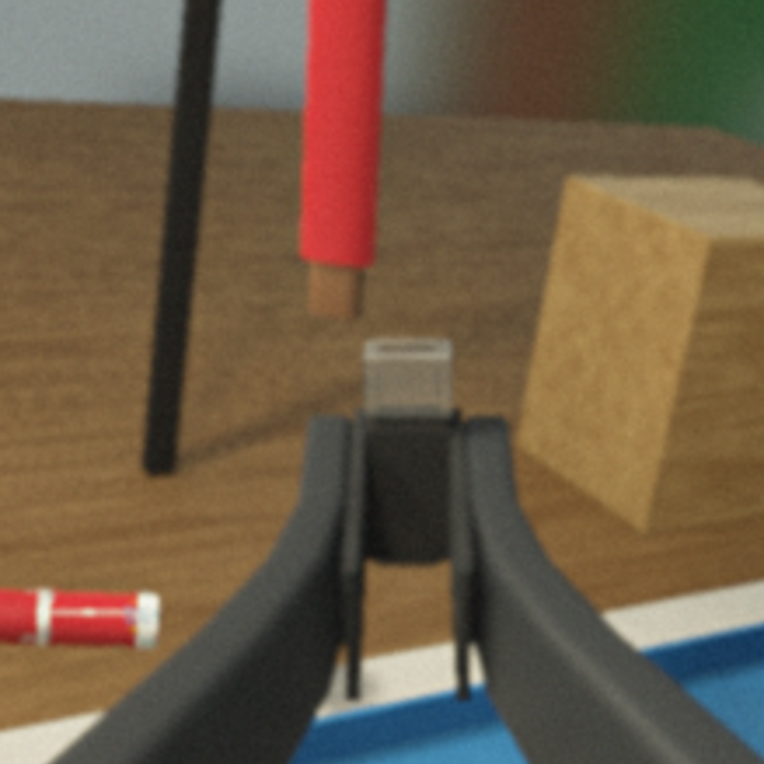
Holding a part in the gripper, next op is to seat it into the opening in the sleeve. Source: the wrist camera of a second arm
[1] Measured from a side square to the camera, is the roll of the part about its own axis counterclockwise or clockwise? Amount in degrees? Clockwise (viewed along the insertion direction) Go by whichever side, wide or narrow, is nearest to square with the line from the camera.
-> Can't tell exactly from this view: somewhere between 44° clockwise and 14° clockwise. I'd look again from closer, or from another side.
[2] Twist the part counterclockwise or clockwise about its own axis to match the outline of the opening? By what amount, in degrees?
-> Can't tell exactly from this view: somewhere between 8° counterclockwise and 38° counterclockwise. A closer look or another angle would help.
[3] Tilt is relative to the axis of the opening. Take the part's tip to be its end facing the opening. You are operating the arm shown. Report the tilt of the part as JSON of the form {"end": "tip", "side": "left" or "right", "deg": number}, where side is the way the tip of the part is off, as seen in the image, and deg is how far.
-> {"end": "tip", "side": "left", "deg": 3}
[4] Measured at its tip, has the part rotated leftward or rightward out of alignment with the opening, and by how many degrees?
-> Leftward, 3°
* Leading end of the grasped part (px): (335, 314)
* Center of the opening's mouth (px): (408, 347)
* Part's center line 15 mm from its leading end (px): (341, 166)
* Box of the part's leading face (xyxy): [309, 308, 362, 320]
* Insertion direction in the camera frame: [0.00, 0.95, 0.31]
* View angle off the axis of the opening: 73°
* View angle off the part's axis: 73°
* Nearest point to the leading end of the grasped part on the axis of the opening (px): (408, 309)
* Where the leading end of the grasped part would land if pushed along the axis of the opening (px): (336, 353)
